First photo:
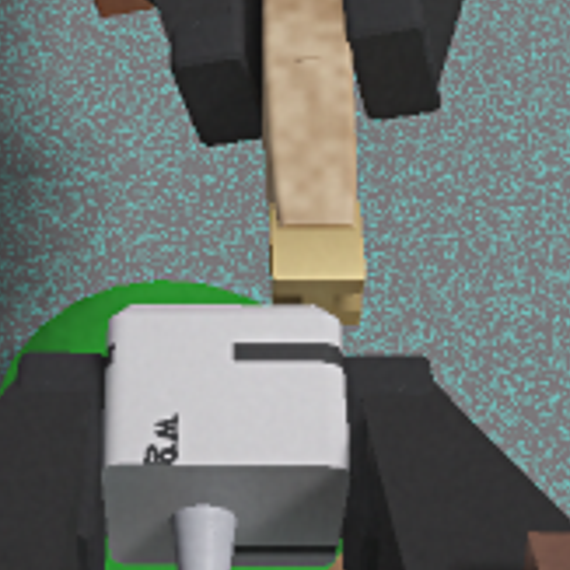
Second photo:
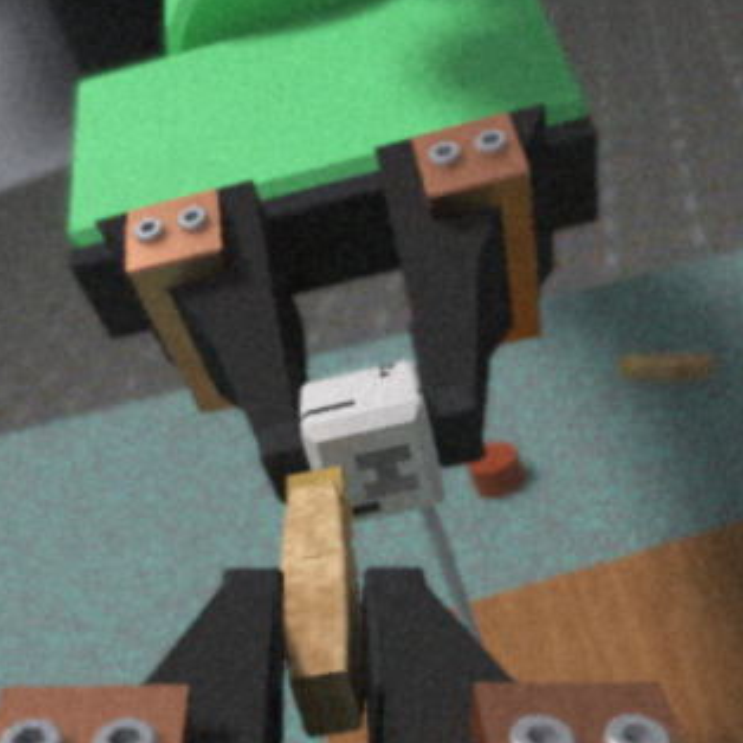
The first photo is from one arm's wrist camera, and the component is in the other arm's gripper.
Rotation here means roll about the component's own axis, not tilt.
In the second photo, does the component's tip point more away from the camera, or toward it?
away
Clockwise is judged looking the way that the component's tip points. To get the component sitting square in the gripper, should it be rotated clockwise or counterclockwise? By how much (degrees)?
13° clockwise
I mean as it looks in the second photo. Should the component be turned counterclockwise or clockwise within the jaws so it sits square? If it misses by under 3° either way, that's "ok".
clockwise
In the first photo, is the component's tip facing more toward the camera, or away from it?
toward
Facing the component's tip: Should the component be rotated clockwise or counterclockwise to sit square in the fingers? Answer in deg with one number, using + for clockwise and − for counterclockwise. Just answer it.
-13
